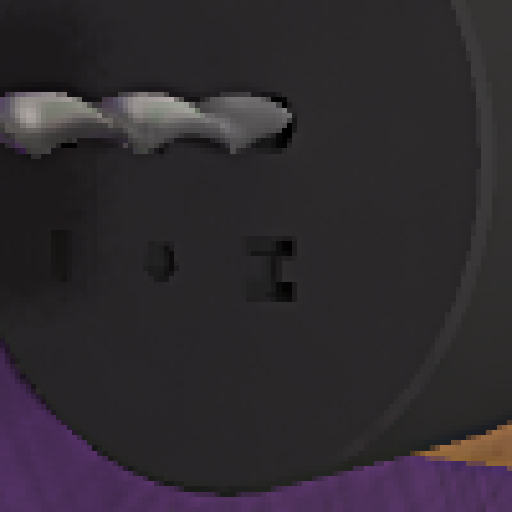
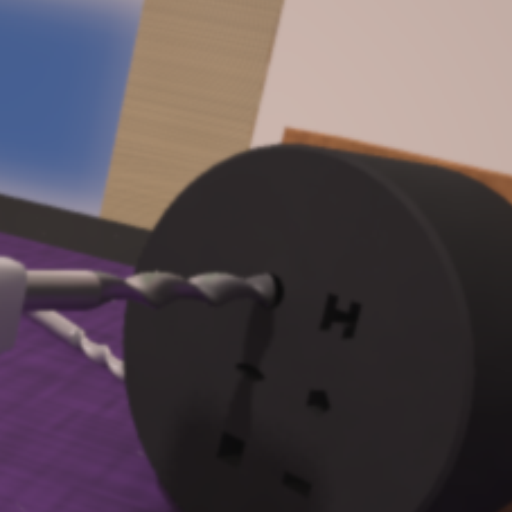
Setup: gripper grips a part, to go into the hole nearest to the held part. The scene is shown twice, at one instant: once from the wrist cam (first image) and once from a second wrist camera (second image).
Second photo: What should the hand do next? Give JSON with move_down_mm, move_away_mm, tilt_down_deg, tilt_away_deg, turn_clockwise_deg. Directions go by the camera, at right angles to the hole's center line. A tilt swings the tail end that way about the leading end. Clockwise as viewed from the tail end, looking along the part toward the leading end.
{"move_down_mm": 0.1, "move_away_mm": -0.1, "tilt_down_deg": 0, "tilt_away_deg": 0, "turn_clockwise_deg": 0}
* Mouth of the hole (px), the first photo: (269, 124)
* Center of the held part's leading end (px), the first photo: (269, 123)
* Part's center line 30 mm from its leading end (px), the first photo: (68, 123)
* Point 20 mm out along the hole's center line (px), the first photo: (141, 124)
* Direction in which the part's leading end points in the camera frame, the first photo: [0.73, 0.00, 0.68]
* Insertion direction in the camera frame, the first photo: [0.73, 0.00, 0.68]
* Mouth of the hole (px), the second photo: (269, 291)
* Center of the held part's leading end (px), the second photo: (268, 290)
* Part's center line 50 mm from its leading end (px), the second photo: (51, 291)
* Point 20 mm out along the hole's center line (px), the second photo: (192, 291)
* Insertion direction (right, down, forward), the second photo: [0.73, 0.00, 0.68]
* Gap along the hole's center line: 0.0 cm
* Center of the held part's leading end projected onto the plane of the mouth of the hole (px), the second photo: (269, 290)
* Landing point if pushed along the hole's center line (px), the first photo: (270, 123)
